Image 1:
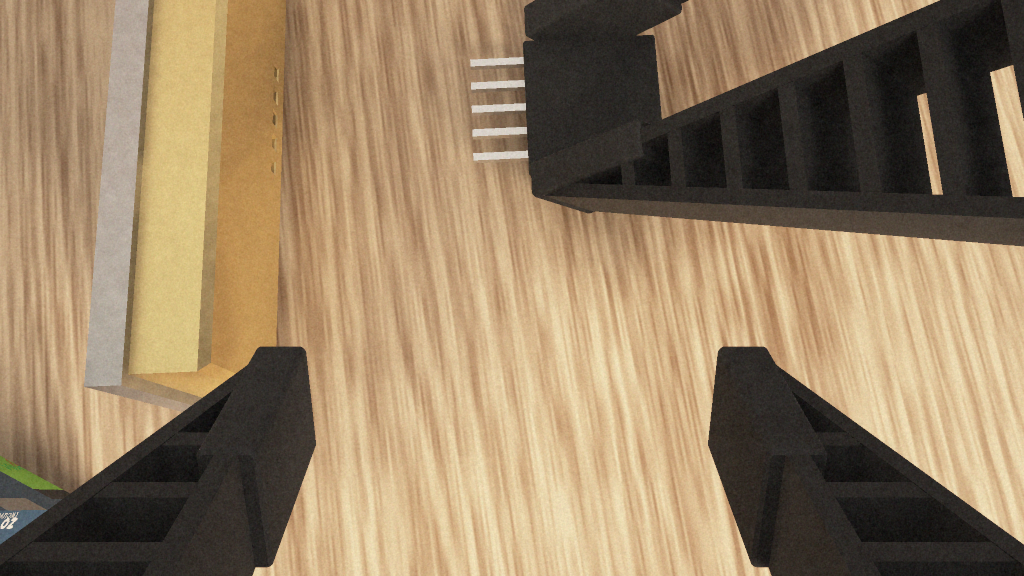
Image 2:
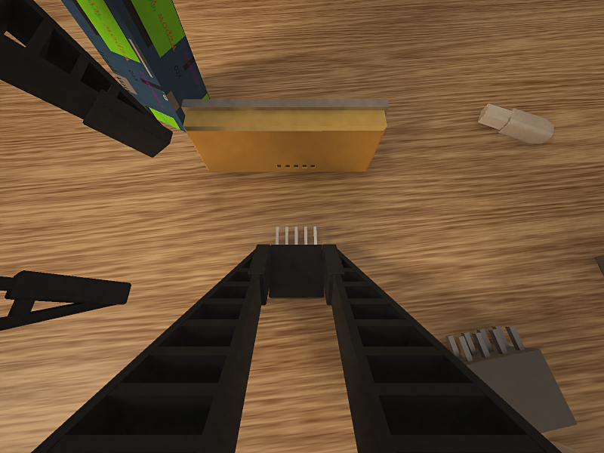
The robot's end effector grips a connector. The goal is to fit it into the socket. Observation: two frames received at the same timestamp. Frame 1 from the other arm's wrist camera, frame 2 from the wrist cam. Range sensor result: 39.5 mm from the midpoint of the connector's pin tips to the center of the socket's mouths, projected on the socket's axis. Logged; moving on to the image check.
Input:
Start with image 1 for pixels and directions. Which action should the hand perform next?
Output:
It's lined up and straight, so push it straight in.
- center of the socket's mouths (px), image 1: (275, 118)
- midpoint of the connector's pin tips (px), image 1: (472, 110)
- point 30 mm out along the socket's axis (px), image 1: (424, 112)
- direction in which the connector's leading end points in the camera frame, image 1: [-1.00, 0.04, 0.01]
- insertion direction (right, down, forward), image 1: [-1.00, 0.04, 0.01]
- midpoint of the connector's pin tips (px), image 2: (296, 227)
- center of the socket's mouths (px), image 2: (296, 166)
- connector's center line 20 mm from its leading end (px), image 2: (296, 263)
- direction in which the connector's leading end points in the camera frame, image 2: [-0.01, -0.93, 0.38]
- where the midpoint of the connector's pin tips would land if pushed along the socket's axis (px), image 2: (296, 166)
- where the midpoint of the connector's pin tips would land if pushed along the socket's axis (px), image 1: (275, 119)
